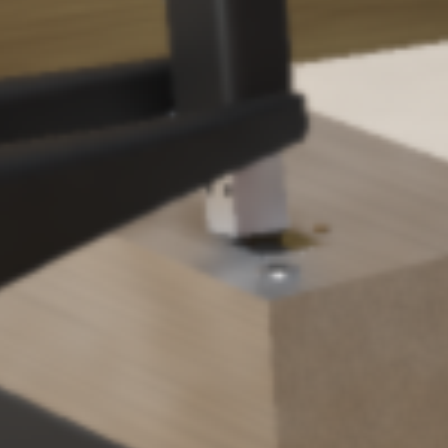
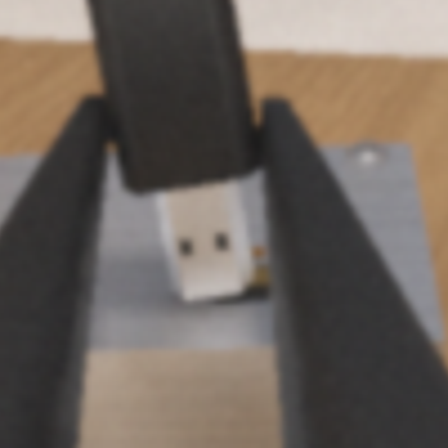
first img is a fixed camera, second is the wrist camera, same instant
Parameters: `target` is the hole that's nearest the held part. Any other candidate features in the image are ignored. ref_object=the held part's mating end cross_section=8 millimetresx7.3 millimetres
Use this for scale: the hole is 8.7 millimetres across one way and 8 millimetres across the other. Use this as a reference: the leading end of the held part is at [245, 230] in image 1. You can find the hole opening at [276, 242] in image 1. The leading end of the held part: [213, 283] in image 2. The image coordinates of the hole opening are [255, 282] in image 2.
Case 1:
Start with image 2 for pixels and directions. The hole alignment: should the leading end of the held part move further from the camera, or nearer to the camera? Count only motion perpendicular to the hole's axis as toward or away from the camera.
further
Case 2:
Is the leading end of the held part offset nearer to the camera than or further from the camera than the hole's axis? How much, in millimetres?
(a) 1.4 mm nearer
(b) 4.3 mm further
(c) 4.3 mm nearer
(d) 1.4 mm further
a
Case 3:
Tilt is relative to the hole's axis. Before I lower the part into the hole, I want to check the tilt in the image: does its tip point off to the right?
Yes
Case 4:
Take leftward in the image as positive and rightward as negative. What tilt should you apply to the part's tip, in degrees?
6.5°
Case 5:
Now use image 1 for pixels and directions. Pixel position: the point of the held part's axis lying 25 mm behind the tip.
[227, 25]
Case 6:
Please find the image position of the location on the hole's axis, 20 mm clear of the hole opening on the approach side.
[266, 82]
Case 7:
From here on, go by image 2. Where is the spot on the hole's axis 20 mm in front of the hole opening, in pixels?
[246, 96]
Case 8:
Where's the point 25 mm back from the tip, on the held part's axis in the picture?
[169, 44]
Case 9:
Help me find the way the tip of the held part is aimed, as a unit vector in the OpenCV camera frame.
[0.17, 0.97, 0.18]
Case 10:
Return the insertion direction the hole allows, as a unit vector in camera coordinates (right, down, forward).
[0.06, 0.97, 0.25]
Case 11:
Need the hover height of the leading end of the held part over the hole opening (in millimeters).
0.8 mm
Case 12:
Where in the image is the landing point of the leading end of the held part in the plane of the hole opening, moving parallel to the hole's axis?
[214, 290]
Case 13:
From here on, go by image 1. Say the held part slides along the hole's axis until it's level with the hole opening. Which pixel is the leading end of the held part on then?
[246, 236]
